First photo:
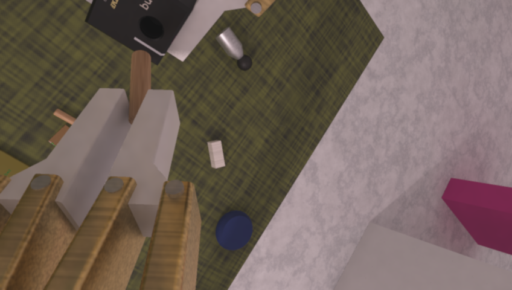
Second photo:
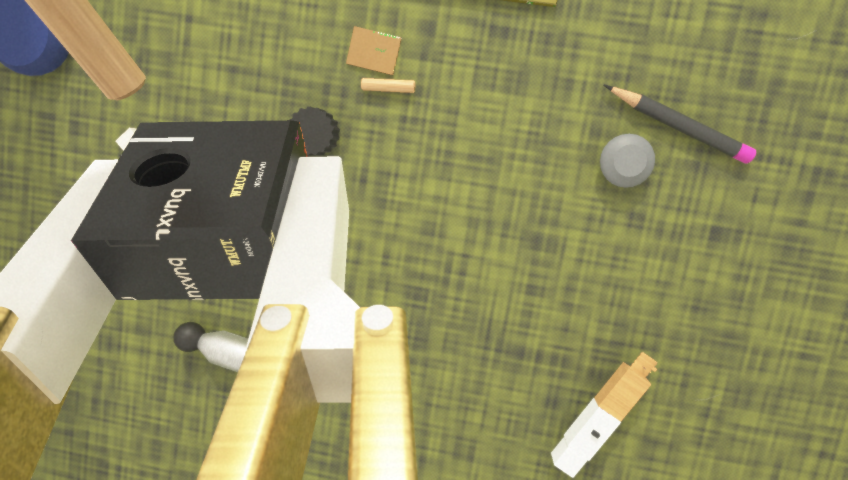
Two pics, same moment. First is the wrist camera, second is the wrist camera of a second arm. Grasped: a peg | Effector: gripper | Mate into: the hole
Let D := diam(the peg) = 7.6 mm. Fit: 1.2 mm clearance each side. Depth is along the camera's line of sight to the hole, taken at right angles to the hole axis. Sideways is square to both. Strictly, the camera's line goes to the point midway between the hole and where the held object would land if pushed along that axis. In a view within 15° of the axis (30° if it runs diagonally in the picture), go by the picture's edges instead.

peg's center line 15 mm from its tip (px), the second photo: (66, 11)
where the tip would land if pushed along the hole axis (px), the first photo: (150, 40)
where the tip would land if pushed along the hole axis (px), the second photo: (158, 149)
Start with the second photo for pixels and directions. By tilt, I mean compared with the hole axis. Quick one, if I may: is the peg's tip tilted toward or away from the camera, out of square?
Toward
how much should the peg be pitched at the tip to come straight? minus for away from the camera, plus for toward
-12°
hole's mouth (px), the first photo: (150, 28)
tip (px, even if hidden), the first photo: (141, 56)
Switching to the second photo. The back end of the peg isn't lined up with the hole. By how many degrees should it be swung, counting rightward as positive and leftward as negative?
+13°
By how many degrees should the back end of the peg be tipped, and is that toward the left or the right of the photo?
13°, toward the right.
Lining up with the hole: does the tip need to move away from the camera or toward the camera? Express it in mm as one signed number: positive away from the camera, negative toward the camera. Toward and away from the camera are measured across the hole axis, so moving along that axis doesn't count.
-5.7
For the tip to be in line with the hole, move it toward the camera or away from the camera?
toward
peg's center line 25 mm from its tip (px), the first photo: (140, 101)
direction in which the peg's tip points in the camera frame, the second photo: [0.32, 0.66, 0.68]
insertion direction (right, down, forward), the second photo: [0.02, 0.66, 0.75]
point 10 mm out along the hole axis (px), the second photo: (138, 124)
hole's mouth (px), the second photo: (160, 166)
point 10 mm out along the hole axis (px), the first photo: (144, 39)
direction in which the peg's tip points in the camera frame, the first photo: [-0.17, -0.83, 0.53]
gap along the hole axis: 13.6 mm
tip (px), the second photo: (129, 90)
